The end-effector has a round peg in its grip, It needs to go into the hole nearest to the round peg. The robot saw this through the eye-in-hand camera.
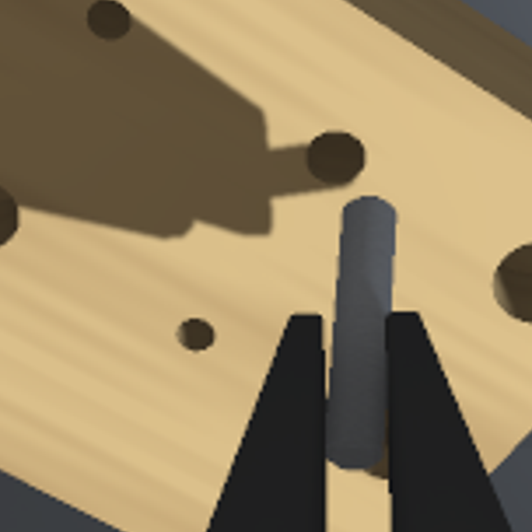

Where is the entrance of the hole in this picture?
(335, 157)
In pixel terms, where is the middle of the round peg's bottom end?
(369, 208)
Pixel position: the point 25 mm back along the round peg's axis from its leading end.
(354, 437)
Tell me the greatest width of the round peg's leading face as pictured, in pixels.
41 px
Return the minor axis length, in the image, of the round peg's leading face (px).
26 px
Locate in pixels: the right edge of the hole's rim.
(366, 157)
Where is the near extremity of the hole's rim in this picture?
(335, 130)
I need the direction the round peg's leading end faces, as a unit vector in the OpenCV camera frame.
[0.07, -0.84, 0.54]
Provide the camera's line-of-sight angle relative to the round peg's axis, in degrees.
51 degrees
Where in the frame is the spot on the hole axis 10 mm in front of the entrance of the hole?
(335, 212)
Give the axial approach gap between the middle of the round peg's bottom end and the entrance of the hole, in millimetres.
5.6 mm
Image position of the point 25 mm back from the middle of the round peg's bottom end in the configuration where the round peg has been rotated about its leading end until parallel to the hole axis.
(374, 366)
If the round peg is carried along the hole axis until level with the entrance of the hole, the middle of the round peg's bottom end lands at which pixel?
(368, 178)
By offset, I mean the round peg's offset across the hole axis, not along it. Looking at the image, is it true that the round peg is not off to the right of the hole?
No
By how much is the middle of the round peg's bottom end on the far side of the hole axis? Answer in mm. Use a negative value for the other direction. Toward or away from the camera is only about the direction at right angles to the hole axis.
2.3
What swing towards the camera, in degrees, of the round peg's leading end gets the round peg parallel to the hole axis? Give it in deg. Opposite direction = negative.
-20
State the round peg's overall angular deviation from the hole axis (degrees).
21 degrees
